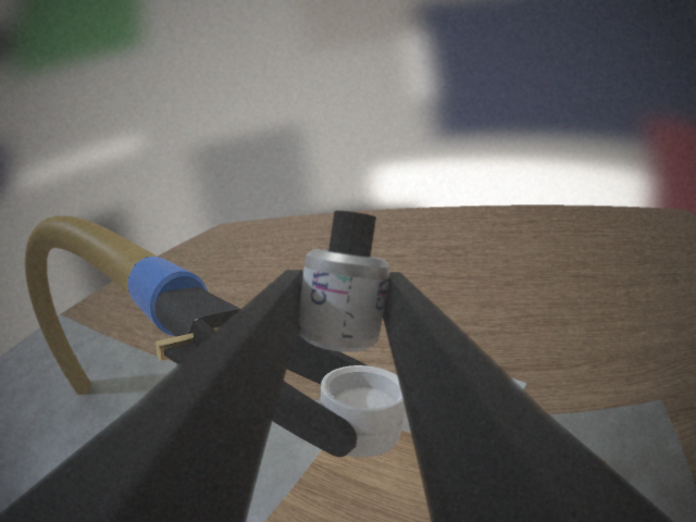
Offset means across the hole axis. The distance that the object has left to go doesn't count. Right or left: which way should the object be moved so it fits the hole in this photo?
right
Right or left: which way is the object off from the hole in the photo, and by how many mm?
Left, 11.1 mm
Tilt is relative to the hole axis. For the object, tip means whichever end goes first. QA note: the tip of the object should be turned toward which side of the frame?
Right
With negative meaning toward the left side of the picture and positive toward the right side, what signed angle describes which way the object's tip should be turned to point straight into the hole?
+4°
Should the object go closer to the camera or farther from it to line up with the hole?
Farther
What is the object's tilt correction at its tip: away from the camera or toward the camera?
The tip needs 5° away from the camera.
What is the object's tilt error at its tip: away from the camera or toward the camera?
The tip is off by 5° toward the camera.
